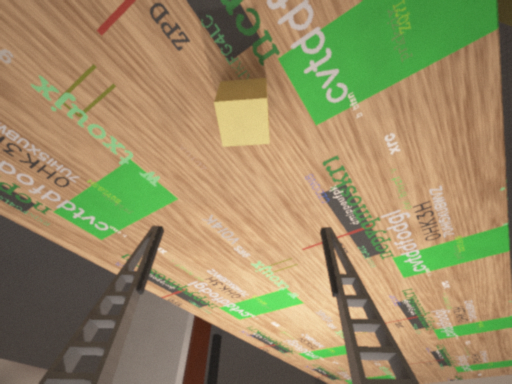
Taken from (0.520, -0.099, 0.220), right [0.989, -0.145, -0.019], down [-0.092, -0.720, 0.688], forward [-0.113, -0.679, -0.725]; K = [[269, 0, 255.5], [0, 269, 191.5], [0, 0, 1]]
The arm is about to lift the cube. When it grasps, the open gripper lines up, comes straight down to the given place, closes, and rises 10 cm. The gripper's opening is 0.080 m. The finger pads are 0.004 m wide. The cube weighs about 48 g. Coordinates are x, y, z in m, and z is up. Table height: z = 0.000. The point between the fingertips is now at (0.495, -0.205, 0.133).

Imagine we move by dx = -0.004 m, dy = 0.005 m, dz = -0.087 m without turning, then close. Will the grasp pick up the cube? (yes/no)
no

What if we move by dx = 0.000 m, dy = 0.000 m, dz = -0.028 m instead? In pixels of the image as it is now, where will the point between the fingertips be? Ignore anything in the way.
(244, 190)

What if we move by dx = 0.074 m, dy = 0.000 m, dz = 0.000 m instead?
(393, 216)

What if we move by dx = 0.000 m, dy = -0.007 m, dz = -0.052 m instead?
(247, 173)

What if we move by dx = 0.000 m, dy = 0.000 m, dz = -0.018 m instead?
(243, 204)
